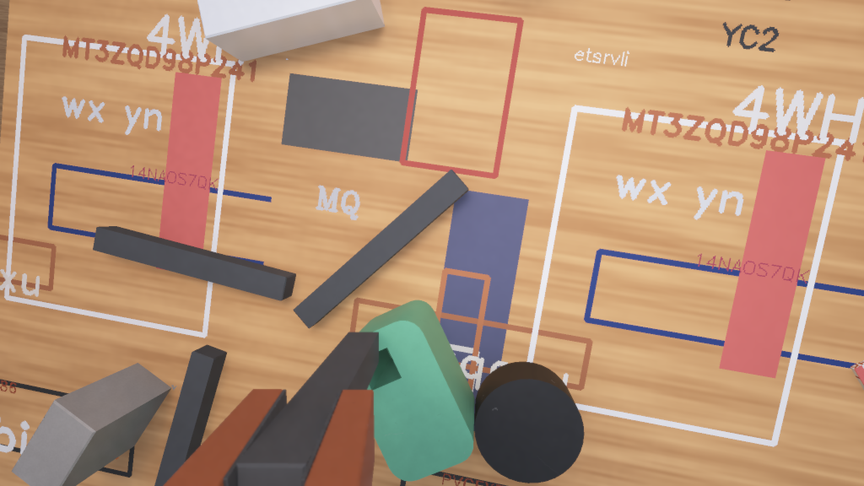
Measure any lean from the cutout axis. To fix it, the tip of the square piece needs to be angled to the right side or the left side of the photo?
It needs to be angled to the right side.
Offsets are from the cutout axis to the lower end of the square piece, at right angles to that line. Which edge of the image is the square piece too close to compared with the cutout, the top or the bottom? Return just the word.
top
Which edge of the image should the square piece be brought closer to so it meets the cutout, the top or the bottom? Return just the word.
bottom
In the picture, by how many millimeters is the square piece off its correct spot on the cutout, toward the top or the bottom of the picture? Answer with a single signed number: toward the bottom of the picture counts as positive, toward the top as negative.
-9 mm
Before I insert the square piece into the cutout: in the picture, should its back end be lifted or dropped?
Dropped
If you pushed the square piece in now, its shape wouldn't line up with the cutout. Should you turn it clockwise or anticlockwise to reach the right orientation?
Turn it anticlockwise.
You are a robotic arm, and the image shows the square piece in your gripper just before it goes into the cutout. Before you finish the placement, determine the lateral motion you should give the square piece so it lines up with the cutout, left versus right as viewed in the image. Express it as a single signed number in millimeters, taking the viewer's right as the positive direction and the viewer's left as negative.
+5 mm
